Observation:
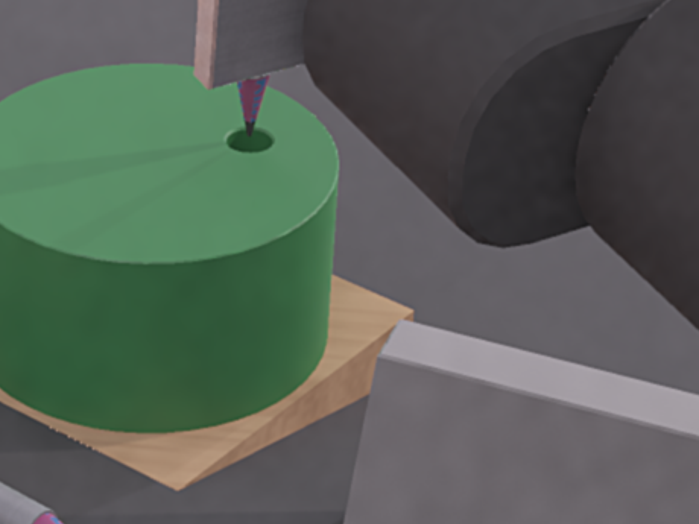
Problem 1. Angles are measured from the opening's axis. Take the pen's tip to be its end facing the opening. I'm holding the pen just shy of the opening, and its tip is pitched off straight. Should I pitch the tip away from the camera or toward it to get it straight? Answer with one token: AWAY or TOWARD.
TOWARD
